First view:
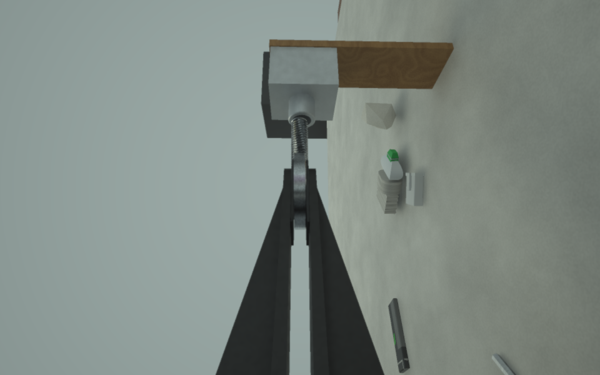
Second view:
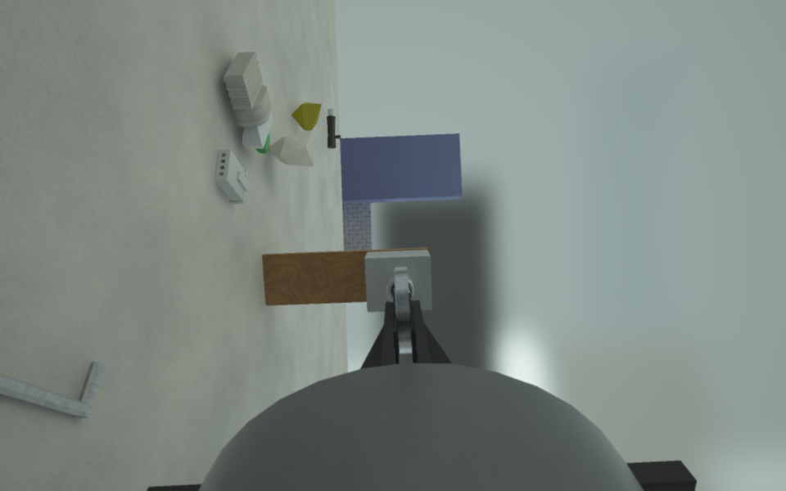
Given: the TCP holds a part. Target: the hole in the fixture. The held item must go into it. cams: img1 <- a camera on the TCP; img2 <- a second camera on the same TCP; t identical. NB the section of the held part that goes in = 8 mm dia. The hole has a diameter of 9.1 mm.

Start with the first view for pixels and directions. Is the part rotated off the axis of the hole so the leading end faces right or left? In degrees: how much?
1° left
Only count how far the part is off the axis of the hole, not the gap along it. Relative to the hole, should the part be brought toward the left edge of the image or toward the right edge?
It should be brought toward the right edge.
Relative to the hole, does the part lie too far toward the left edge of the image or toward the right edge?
It lies too far toward the left edge.
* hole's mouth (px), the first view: [301, 120]
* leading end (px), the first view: [299, 121]
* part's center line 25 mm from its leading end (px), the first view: [299, 167]
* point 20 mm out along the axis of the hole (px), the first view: [301, 156]
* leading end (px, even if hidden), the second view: [402, 289]
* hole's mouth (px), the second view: [400, 290]
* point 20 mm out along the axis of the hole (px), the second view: [400, 301]
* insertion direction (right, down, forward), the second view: [0.00, -0.12, 0.99]
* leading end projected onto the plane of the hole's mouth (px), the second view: [402, 289]
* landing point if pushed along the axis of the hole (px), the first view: [299, 121]
